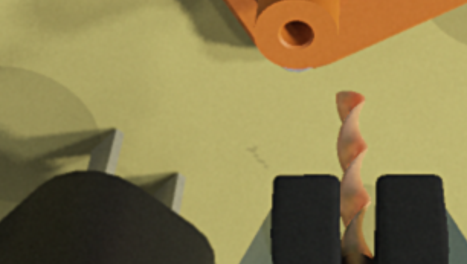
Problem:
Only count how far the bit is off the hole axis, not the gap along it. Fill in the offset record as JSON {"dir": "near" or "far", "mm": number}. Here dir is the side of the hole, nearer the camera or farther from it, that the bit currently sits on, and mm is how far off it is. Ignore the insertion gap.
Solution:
{"dir": "far", "mm": 2}

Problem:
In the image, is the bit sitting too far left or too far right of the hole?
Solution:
Right

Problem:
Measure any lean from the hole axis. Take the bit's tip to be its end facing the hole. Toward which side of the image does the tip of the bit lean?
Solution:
Left
